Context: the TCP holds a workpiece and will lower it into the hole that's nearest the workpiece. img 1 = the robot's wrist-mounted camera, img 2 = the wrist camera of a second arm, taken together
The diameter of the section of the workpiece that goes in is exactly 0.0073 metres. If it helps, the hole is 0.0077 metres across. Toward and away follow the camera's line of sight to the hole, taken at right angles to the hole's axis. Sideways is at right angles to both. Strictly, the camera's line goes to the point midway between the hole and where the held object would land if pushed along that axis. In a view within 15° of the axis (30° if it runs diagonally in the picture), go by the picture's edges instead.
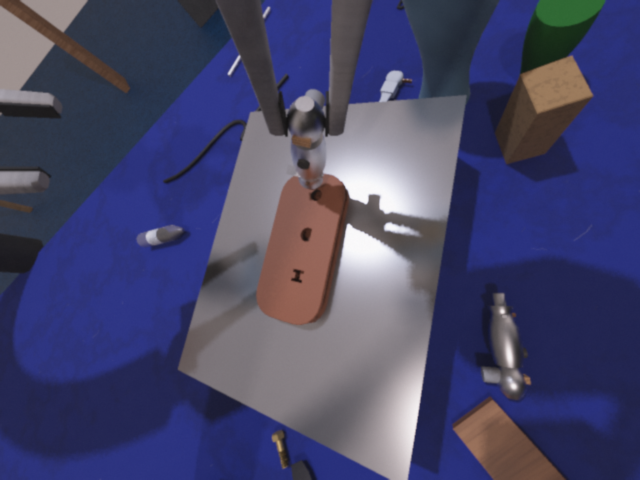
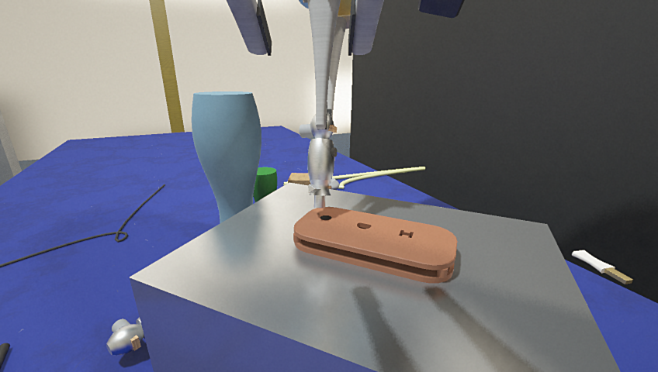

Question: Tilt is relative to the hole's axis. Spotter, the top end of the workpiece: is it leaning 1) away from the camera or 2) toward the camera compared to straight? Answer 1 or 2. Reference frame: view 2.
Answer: 1
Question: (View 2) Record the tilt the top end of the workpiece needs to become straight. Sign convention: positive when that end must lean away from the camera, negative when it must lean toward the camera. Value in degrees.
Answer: -21°
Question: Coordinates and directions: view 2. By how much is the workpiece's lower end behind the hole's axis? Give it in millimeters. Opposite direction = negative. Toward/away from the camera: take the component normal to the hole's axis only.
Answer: 1
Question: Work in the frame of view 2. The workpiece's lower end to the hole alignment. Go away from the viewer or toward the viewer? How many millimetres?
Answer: 1 mm toward
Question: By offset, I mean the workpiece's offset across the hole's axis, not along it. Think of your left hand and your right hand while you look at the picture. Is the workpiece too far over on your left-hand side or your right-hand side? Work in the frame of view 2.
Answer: It's too far over on the left-hand side.
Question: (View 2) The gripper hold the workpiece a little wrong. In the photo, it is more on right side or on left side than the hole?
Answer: Left side
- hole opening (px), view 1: x=316, y=195
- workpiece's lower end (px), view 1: x=311, y=184
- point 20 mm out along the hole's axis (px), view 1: x=302, y=181
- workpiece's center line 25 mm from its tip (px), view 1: x=309, y=161
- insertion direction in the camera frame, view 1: [0.37, 0.21, 0.91]
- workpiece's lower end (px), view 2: x=319, y=207
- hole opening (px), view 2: x=325, y=217
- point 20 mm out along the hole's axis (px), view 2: x=325, y=189
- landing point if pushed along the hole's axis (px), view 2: x=319, y=217
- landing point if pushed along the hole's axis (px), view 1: x=315, y=189
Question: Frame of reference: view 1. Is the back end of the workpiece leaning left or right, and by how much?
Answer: Right, 18°
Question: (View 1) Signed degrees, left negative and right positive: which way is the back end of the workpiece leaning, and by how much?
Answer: +18°
